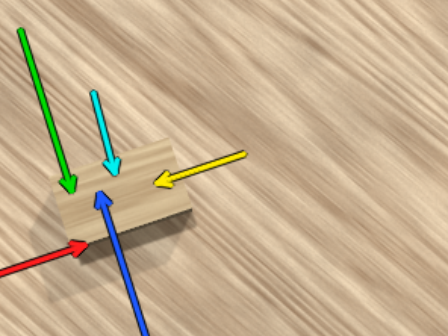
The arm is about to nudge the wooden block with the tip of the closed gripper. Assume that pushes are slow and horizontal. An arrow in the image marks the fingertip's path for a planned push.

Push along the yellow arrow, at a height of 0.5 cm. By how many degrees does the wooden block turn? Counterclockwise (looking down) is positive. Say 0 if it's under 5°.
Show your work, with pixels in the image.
The push goes from [244, 154] to [157, 182].
In the image, it goes mostly left.
The center of mass is at [122, 194].
The push's line passes through the center of mass.
Pushing left, through the center of mass, slides it with almost no turn.
Answer: 0
